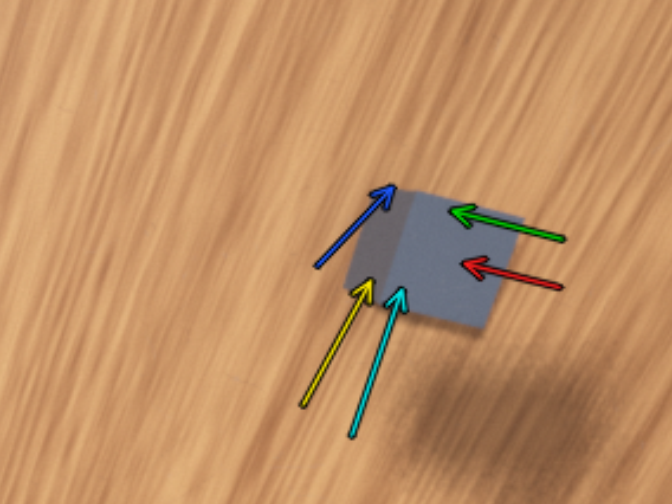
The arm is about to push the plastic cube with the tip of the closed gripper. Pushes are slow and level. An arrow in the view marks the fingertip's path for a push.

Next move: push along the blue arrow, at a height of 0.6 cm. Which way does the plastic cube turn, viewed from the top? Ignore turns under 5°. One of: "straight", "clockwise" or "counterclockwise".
clockwise
